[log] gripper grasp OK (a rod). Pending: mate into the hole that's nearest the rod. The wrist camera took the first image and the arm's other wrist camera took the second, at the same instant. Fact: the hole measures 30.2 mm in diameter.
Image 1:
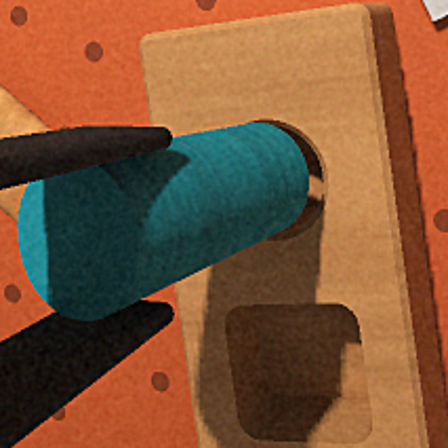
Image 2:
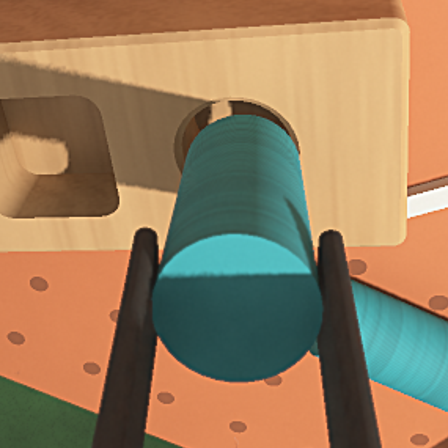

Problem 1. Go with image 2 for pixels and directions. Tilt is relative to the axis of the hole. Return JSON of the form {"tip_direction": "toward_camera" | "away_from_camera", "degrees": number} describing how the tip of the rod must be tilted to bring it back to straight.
{"tip_direction": "toward_camera", "degrees": 11.5}
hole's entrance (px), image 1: (269, 180)
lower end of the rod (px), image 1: (259, 178)
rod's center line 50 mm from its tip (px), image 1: (134, 219)
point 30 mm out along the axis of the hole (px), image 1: (229, 211)
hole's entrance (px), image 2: (236, 153)
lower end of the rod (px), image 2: (242, 169)
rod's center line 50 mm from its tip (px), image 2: (238, 264)
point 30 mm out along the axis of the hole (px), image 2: (224, 220)
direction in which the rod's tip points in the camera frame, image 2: [0.06, -0.33, 0.94]
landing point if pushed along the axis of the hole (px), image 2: (245, 153)
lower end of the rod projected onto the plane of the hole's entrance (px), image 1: (268, 171)
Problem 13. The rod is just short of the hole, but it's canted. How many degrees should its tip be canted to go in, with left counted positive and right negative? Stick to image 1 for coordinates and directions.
+11.2°
